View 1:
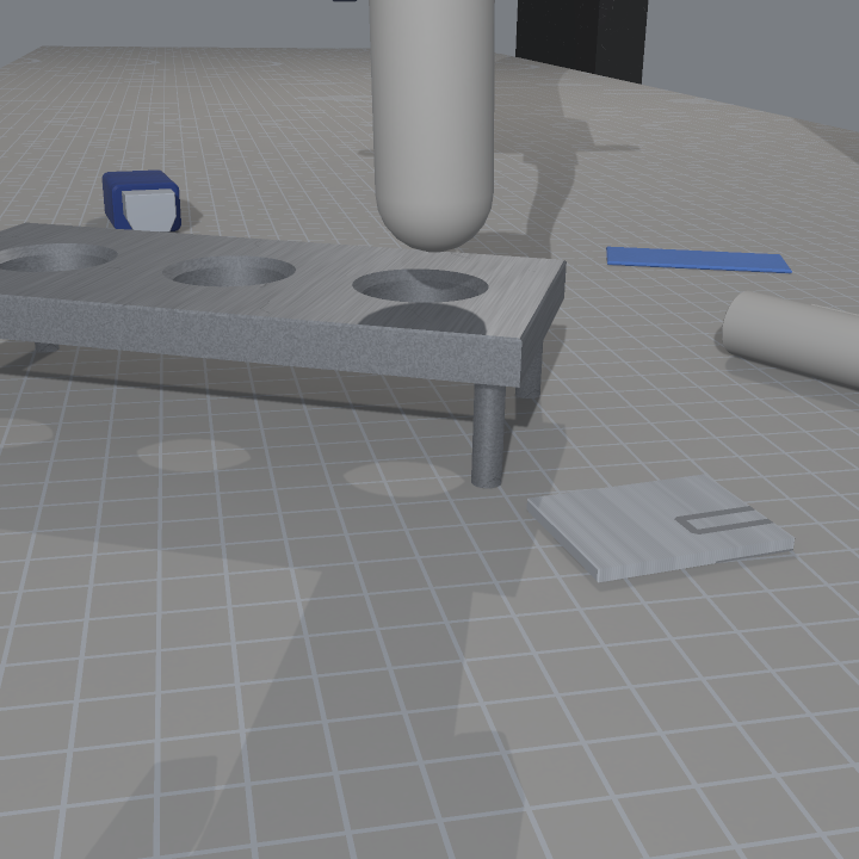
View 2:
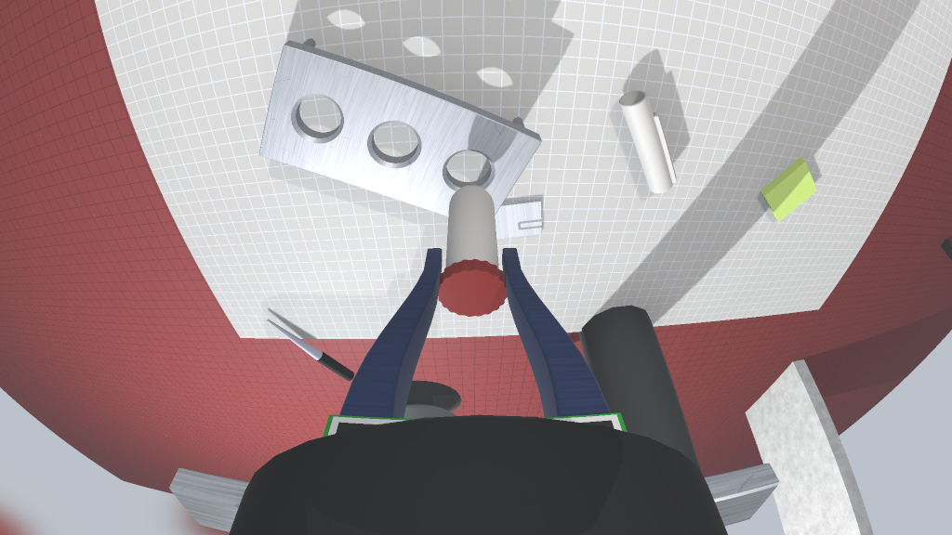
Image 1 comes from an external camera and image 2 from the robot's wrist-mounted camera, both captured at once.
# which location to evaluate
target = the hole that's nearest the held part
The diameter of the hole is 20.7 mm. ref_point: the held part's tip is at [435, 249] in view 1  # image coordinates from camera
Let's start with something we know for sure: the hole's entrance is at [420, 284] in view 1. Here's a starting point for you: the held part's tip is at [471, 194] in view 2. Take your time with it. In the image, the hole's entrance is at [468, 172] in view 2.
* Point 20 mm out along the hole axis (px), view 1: [422, 169]
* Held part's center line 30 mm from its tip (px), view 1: [432, 62]
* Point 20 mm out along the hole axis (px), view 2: [470, 197]
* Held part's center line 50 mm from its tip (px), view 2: [472, 274]
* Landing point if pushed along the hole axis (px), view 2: [470, 185]
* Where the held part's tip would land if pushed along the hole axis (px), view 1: [434, 294]
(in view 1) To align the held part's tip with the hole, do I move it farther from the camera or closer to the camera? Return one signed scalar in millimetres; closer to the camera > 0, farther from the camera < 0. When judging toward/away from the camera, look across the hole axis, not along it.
-6.8
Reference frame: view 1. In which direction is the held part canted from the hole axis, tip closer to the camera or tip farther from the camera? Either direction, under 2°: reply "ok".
ok
